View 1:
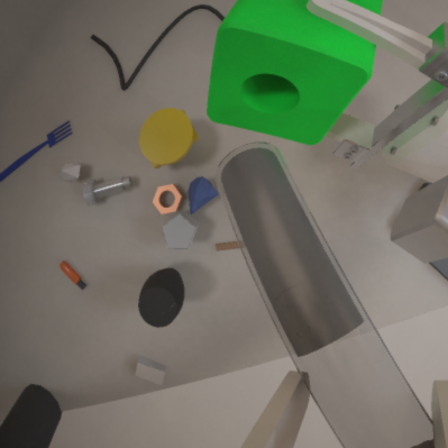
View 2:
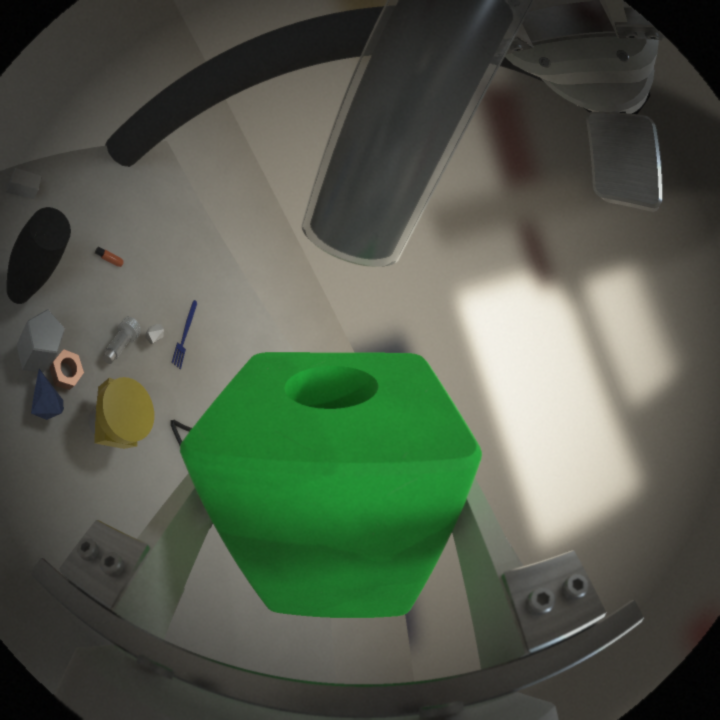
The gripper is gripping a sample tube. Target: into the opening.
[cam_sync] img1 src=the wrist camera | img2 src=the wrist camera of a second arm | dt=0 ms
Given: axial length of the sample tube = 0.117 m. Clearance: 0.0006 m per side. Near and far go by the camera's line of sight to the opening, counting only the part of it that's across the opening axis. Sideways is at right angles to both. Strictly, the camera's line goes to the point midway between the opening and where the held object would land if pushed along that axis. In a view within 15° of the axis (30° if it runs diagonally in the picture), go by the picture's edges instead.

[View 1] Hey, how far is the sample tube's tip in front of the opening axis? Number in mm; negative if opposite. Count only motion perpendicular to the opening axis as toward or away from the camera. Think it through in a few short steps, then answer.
View 1: tip at (248, 167), opening at (269, 94)
View 2: tip at (350, 240), opening at (331, 384)
Let g be the gap along the axis, d the offset away from view 1's camera, and s the offset to the right in view 1
s ≈ -0.2 mm
In view 1 it looks 25.7 mm out along the axis: 0.77 g + 0.64 d = 25.7
In view 2 it looks 5.0 mm across the axis (right is positive): -1.0 d - 0.05 s = 5.0
Solving: g = 37.5 mm, d = -5.0 mm
=> 5.0
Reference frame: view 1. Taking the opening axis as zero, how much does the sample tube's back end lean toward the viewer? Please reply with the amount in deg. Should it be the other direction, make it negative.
20
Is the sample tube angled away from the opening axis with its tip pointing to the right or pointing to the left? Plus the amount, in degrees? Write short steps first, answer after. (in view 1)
Tip at (248, 167)
50 mm back along its center line: (306, 293)
If it were straight, that would be at (223, 315)
The difference has a component of 74.9 px to the right
At about 3.32 px/mm, that's 74.9 / 3.32 = 22.6 mm
Its back end leans asin(22.6 / 50) = 27° that way, so its tip points to the left
=> Left, 27 degrees
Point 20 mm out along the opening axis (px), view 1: (257, 133)
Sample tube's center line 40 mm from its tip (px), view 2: (418, 83)
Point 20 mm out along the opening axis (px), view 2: (330, 311)
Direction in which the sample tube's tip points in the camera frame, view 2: [-0.33, 0.62, 0.72]
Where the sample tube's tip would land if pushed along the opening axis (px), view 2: (349, 384)
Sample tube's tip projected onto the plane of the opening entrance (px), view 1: (271, 87)
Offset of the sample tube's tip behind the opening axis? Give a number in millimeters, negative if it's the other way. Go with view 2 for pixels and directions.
0.1
